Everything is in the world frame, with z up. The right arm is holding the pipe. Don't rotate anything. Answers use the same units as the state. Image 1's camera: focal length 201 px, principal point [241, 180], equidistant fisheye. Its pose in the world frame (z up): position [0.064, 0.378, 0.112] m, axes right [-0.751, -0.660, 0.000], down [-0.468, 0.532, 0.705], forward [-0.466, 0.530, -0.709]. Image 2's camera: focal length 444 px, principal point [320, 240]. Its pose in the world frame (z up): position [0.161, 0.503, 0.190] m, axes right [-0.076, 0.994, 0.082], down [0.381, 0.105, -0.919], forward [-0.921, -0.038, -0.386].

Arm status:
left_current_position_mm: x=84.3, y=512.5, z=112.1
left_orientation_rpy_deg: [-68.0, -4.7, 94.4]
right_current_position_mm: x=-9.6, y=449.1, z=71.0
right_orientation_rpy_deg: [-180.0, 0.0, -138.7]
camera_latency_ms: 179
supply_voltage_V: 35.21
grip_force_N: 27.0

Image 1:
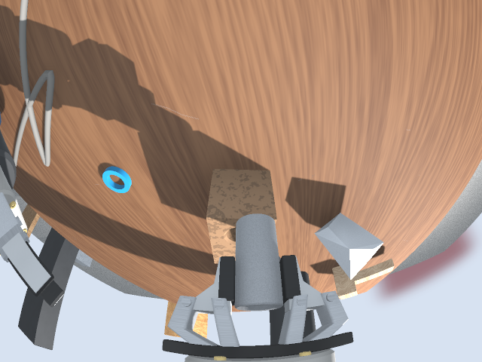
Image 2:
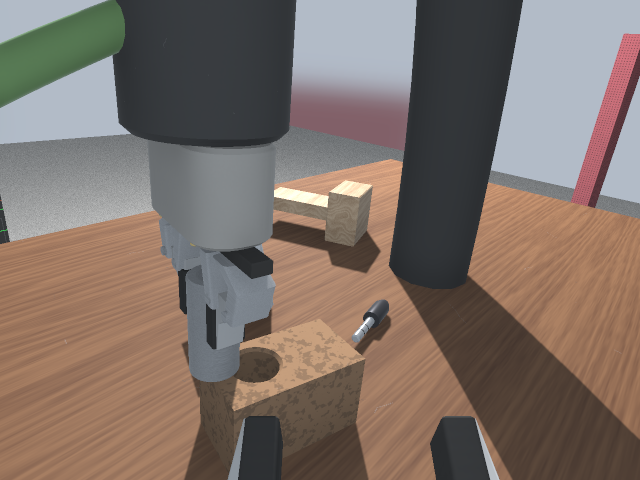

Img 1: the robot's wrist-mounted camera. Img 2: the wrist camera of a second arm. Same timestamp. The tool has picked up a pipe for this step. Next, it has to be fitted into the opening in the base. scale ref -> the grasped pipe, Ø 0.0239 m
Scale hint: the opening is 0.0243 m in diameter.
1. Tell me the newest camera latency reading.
179 ms
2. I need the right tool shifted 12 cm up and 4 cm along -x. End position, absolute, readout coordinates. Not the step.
x=-49.6, y=449.1, z=191.0
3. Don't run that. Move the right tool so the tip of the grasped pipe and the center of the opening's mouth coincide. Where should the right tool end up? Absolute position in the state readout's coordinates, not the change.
x=-16.8, y=467.8, z=68.9
